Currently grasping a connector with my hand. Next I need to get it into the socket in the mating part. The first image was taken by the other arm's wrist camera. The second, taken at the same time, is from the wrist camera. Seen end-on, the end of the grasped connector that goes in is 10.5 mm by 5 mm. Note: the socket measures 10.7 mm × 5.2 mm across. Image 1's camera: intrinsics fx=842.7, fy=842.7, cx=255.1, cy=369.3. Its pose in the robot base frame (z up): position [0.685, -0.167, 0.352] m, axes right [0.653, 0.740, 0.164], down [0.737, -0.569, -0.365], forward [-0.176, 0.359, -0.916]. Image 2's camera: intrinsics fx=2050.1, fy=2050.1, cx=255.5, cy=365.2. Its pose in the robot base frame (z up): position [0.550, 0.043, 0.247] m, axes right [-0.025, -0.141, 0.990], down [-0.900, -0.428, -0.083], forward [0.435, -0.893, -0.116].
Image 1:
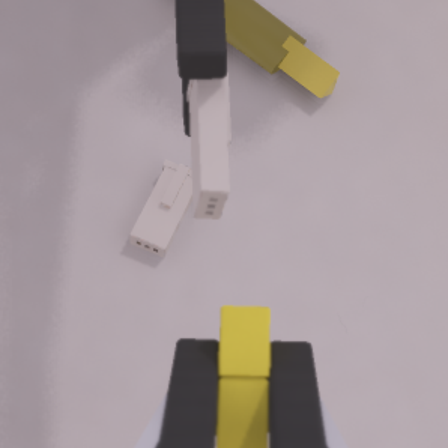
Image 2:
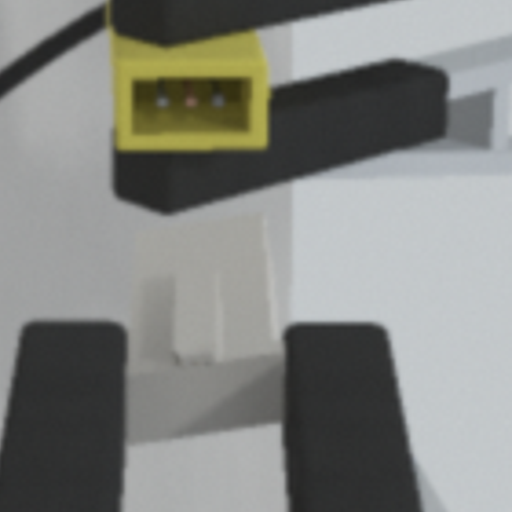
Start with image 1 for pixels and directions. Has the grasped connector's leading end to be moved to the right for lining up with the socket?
Yes

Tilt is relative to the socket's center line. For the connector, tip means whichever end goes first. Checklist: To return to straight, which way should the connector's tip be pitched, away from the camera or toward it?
The tip should be pitched 3° away from the camera.

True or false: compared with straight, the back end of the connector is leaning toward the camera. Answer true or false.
false

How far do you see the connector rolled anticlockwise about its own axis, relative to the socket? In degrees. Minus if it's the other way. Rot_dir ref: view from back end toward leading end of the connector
+10

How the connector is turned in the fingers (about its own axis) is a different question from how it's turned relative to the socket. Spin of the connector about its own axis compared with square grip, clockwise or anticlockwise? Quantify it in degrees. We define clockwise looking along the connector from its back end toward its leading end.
Anticlockwise, 10°
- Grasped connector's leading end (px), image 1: (211, 206)
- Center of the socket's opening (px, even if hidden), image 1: (245, 317)
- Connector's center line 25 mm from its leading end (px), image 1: (206, 84)
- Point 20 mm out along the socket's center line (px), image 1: (247, 209)
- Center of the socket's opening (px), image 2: (191, 106)
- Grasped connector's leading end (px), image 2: (204, 248)
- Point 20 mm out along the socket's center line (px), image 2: (204, 170)
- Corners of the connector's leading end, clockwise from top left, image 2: (135, 230), (263, 210), (272, 265), (146, 285)
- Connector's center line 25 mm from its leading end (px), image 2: (205, 386)
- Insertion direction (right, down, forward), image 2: [-0.08, -0.38, 0.92]
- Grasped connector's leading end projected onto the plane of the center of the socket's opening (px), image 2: (191, 175)
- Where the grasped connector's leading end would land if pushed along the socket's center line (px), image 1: (207, 315)

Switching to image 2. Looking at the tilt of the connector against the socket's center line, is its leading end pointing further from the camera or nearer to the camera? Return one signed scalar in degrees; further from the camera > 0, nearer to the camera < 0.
-3

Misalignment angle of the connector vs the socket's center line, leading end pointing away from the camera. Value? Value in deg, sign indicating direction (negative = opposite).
-3

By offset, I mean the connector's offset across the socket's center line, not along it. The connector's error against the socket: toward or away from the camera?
Away

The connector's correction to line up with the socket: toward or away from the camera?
Toward
